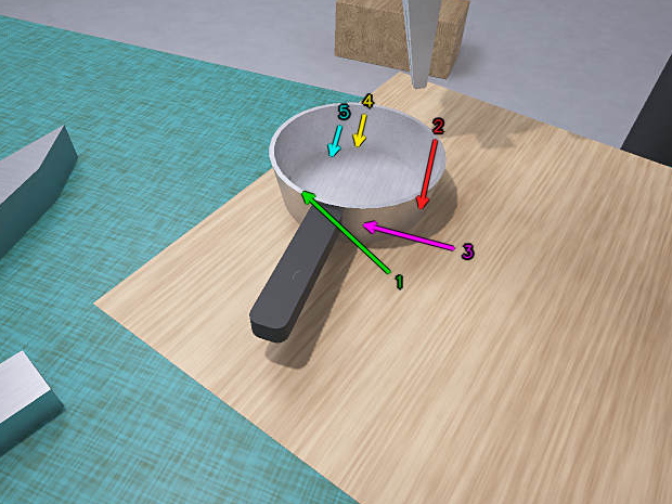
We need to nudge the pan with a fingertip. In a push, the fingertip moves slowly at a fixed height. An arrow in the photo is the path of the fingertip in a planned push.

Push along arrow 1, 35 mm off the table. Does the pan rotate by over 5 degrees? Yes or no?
Yes
